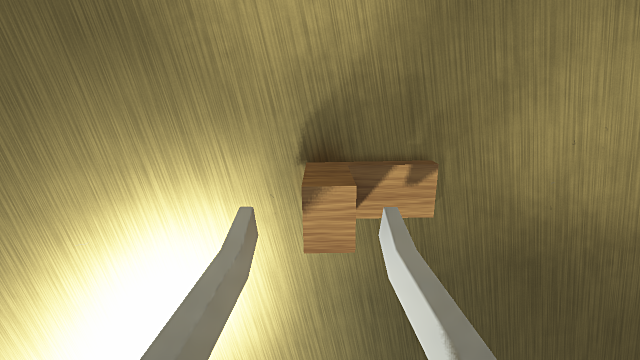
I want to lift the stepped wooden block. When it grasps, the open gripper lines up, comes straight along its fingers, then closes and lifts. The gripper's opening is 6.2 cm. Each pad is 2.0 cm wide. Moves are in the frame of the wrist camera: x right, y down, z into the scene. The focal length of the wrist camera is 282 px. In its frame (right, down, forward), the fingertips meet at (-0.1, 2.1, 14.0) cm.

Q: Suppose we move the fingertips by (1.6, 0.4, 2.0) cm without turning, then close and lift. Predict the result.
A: It's held firmly, and lifts cleanly.
